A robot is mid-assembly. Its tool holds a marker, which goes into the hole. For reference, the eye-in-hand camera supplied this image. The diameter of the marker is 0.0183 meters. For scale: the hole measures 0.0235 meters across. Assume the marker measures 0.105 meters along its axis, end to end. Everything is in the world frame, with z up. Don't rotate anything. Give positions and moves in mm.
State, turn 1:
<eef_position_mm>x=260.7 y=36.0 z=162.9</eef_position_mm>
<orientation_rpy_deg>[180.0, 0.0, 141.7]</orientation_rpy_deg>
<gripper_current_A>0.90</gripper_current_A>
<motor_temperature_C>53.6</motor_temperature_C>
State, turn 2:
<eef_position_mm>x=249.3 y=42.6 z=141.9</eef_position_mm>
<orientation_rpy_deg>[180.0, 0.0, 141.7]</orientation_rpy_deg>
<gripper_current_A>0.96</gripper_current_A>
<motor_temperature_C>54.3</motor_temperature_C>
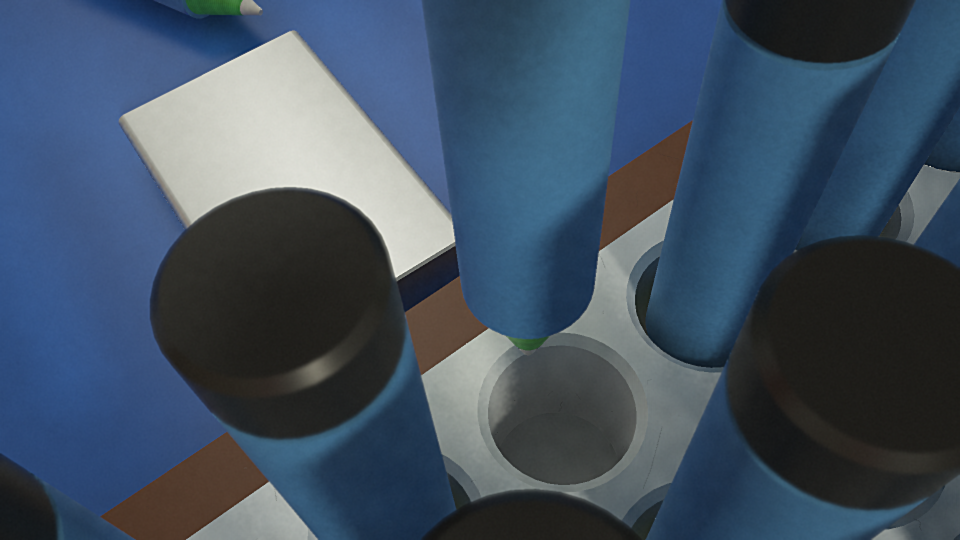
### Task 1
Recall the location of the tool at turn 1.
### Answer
x=260.7 y=36.0 z=162.9
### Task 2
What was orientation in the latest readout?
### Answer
[180.0, 0.0, 141.7]
